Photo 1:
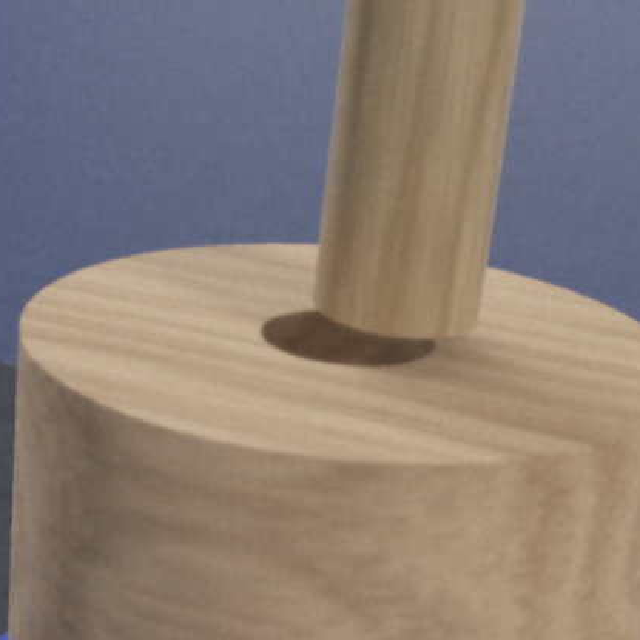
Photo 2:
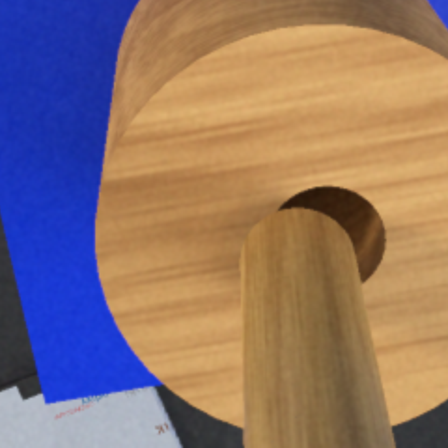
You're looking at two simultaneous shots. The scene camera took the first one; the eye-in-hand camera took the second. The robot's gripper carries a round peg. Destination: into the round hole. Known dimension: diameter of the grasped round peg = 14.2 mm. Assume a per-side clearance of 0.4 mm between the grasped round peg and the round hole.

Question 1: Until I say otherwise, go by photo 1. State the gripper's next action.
Move the round peg 3.9 mm left and 1.2 mm to the far side. Then guide it straight in.
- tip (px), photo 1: (395, 308)
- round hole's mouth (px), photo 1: (347, 337)
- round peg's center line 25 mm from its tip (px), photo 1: (433, 18)
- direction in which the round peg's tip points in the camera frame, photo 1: [-0.13, 0.92, 0.38]
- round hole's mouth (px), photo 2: (326, 241)
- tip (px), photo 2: (297, 261)
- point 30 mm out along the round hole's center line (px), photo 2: (361, 381)
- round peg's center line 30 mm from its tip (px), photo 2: (314, 409)
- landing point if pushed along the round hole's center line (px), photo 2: (295, 248)
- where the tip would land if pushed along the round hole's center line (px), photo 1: (392, 345)
